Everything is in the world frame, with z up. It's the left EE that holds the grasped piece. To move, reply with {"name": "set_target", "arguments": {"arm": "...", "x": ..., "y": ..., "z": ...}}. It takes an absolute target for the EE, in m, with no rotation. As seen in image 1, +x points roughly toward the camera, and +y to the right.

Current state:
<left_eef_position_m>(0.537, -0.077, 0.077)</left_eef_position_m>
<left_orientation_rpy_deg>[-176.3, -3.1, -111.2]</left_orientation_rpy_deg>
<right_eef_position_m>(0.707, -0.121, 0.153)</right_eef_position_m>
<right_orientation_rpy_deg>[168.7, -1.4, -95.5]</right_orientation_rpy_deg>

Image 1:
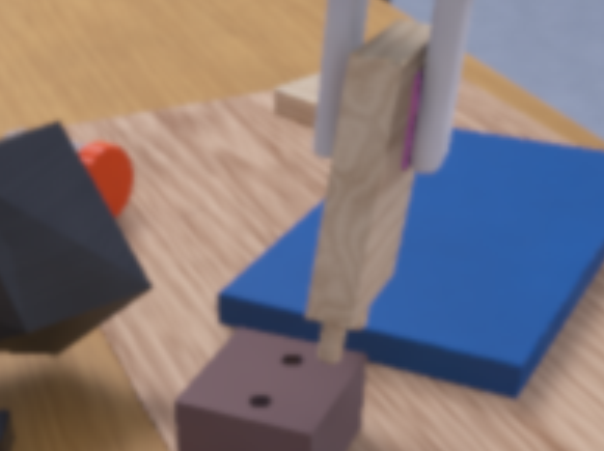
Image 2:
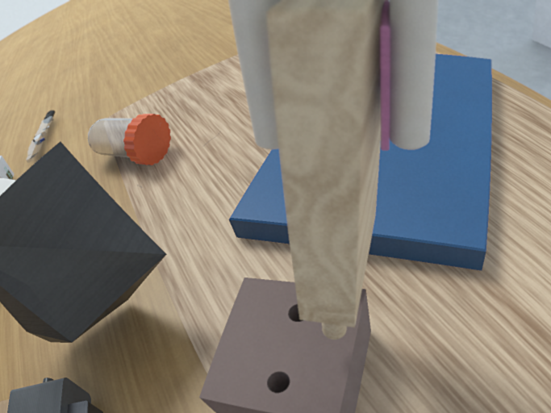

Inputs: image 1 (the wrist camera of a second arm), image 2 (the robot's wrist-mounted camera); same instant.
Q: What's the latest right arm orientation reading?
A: [168.7, -1.4, -95.5]

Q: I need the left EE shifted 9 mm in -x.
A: {"name": "set_target", "arguments": {"arm": "left", "x": 0.528, "y": -0.077, "z": 0.077}}
